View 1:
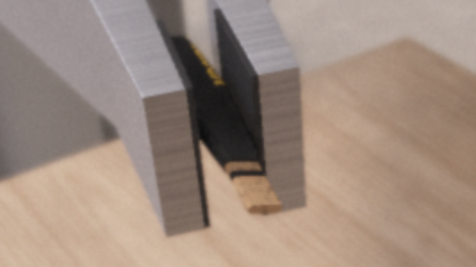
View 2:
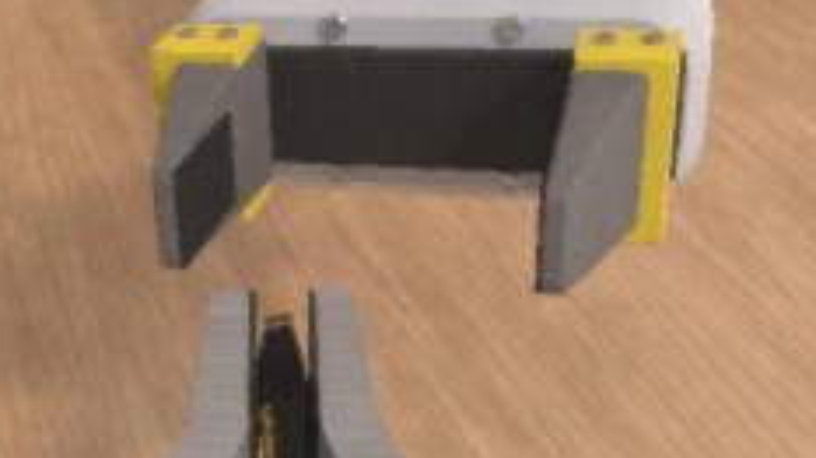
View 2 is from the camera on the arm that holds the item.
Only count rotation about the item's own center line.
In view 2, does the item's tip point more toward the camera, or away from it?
away
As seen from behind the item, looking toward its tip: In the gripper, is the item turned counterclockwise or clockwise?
counterclockwise
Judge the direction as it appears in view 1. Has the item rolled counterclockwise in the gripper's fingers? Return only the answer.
no
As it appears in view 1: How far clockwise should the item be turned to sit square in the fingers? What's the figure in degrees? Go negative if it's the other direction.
-13
